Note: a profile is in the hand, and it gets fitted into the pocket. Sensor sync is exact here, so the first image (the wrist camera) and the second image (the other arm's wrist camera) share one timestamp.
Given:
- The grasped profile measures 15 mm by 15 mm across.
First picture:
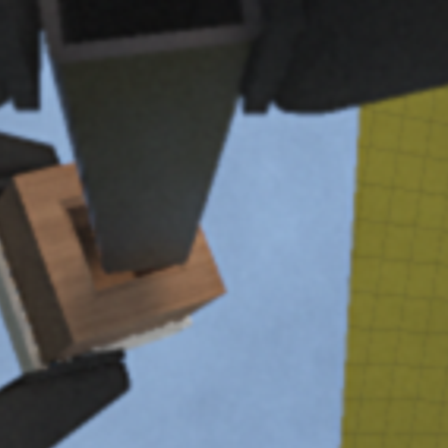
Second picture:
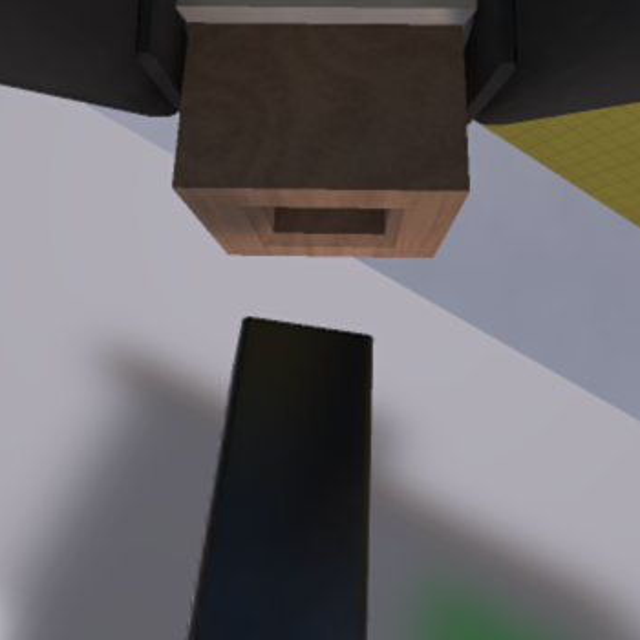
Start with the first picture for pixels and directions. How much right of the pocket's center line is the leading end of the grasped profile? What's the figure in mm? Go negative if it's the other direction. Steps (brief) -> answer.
Tip at (140, 226), pocket at (123, 235)
Gap along the axis ≈ 16.6 mm
Pushed straight in, it lands at (110, 254)
Its miss has a component of 12.4 px left
Scale that way ≈ 5.13 px/mm
Offset = 12.4 / 5.13 = 2.4 mm
Final answer: -2.4
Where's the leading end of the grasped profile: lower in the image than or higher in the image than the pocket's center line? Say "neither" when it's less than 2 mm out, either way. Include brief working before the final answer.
Tip at (140, 226), pocket at (123, 235)
Gap along the axis ≈ 16.6 mm
Pushed straight in, it lands at (110, 254)
Its miss has a component of 20.0 px down in the image
Scale that way ≈ 5.08 px/mm
Offset = 20.0 / 5.08 = 3.9 mm
Final answer: lower
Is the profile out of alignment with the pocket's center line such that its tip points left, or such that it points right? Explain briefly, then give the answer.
Tip at (140, 226)
50 mm back along its center line: (141, 157)
If it were straight, that would be at (270, 107)
The difference has a component of 120.4 px left
At about 7.25 px/mm, that's 120.4 / 7.25 = 16.6 mm
Its back end leans asin(16.6 / 50) = 19° that way, so its tip points right
Final answer: right
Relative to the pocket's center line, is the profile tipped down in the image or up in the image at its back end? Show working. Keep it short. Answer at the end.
Tip at (140, 226)
50 mm back along its center line: (141, 157)
If it were straight, that would be at (270, 107)
The difference has a component of 59.7 px down in the image
At about 7.1 px/mm, that's 59.7 / 7.1 = 8.4 mm
Its back end leans asin(8.4 / 50) = 10° that way, so its tip points up in the image
Final answer: down
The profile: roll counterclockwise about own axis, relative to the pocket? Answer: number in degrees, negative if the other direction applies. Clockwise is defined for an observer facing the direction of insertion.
-13
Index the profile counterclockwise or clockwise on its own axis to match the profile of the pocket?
counterclockwise
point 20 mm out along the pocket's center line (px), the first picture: (161, 200)
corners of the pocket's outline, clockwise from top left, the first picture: (68, 206), (145, 185), (176, 264), (99, 288)
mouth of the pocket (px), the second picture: (326, 229)
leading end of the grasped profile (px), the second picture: (299, 354)
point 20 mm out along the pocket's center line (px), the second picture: (322, 385)
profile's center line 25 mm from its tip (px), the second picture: (273, 600)
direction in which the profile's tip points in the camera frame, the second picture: [0.04, -0.77, 0.64]
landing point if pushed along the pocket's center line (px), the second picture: (304, 221)
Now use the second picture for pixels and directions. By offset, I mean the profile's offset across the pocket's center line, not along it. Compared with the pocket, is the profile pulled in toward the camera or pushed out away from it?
Pulled in
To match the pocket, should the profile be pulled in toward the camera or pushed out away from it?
Pushed out
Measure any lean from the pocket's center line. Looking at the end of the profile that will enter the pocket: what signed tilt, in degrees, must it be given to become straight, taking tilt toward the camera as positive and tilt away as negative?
22°
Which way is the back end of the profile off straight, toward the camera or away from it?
Toward the camera, by 22°.
